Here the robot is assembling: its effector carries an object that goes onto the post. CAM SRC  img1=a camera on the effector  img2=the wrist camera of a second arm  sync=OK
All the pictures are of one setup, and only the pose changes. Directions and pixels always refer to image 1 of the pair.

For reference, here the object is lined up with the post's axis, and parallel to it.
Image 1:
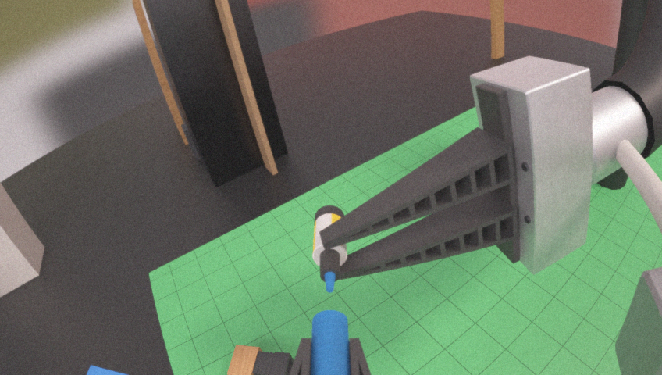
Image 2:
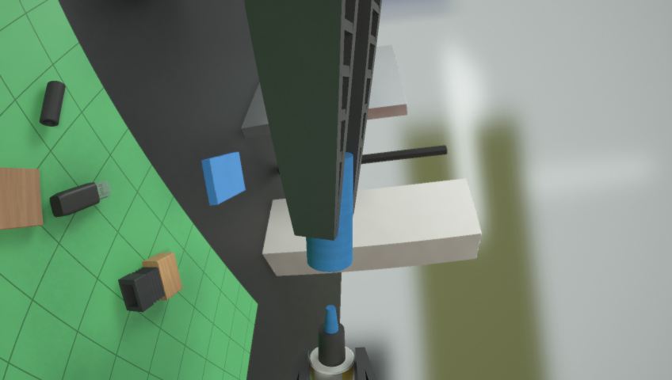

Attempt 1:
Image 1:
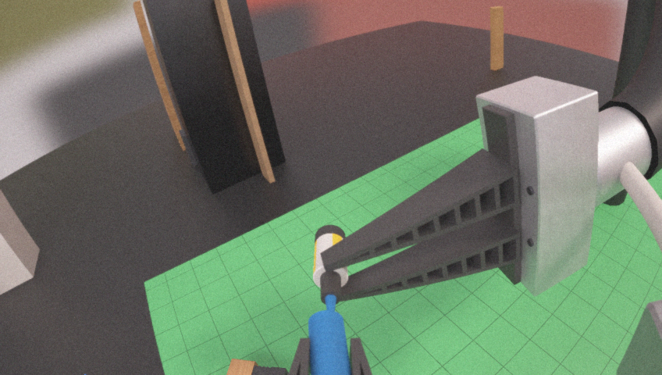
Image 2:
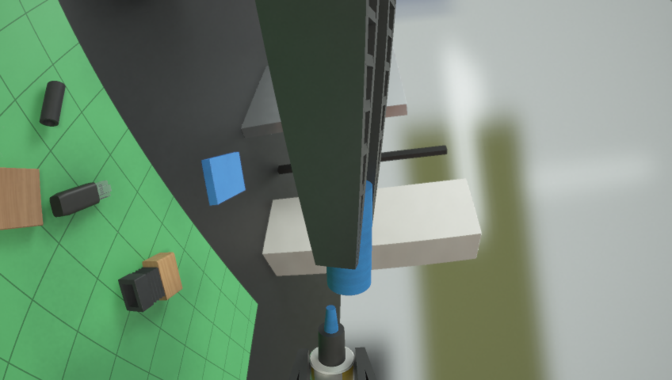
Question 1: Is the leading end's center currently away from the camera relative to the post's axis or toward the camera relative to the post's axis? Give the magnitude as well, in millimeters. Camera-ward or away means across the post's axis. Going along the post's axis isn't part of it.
toward, 6.1 mm
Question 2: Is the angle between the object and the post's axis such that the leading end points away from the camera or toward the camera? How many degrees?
0°
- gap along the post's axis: 10.4 mm

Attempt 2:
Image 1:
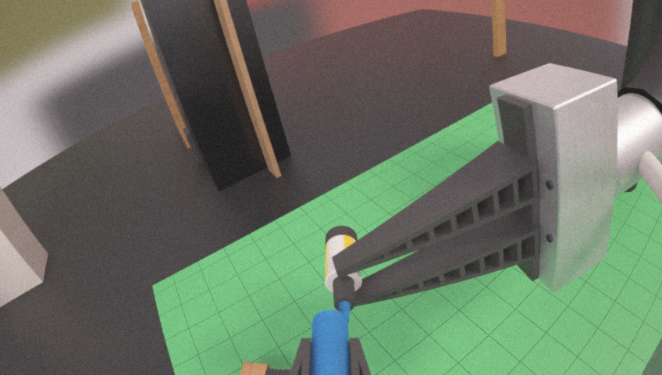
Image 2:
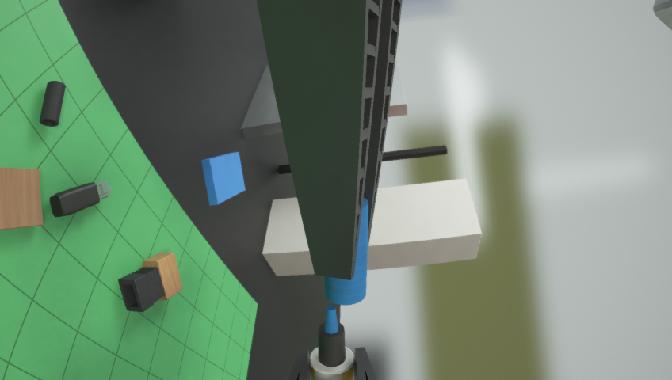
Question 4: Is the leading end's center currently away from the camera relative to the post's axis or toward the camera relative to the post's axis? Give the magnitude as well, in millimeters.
toward, 3.6 mm
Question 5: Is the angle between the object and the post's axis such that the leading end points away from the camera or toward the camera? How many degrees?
0°
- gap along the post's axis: 2.5 mm

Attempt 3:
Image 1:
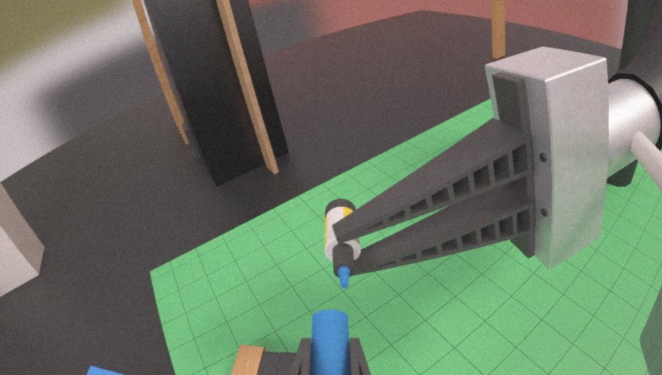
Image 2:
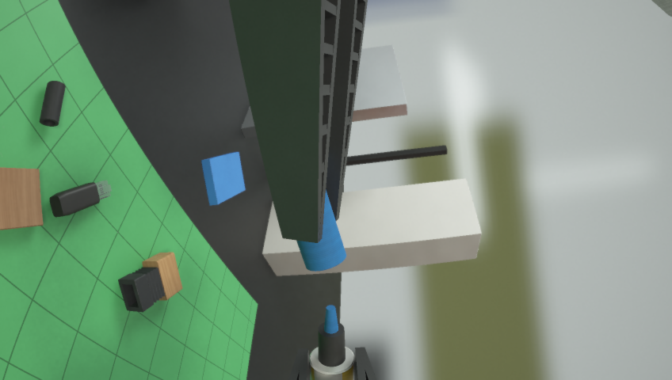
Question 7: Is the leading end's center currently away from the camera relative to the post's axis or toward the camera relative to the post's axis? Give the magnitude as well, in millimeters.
away, 3.3 mm
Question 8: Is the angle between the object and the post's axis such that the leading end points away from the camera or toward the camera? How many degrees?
toward, 17°
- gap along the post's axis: 15.3 mm

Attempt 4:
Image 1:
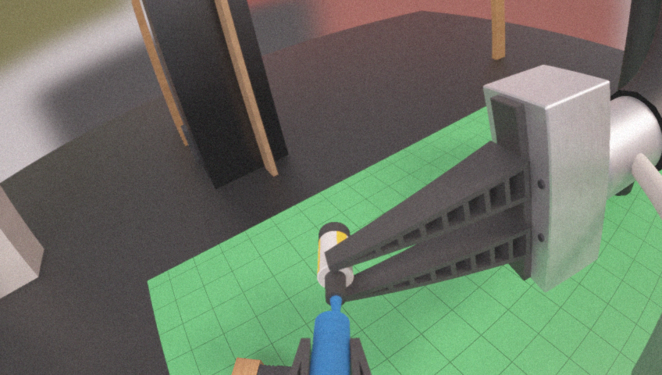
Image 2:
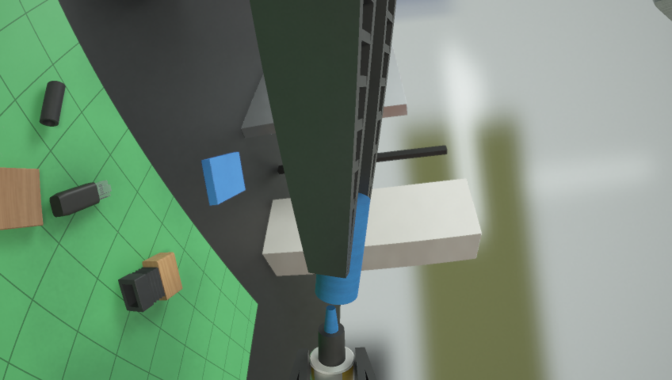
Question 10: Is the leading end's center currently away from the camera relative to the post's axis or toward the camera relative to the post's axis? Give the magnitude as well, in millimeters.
toward, 1.6 mm
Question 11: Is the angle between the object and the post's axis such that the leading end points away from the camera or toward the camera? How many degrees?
away, 5°
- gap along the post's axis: 5.5 mm

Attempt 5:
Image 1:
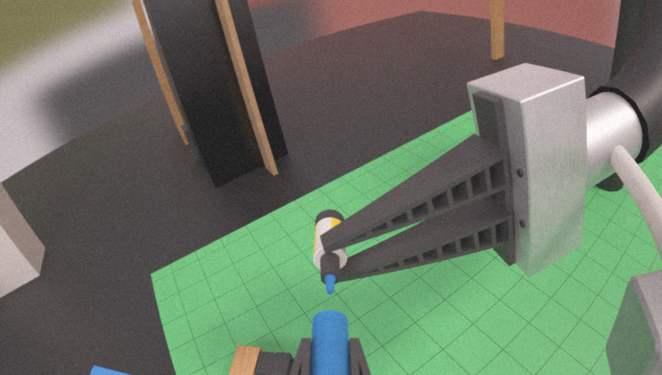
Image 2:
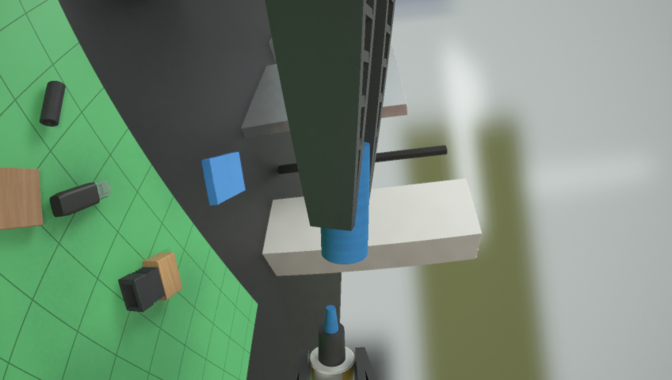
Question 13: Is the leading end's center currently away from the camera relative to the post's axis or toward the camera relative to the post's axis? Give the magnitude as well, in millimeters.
toward, 5.1 mm
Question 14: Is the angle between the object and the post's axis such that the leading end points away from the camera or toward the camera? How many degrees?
0°
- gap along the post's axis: 22.9 mm
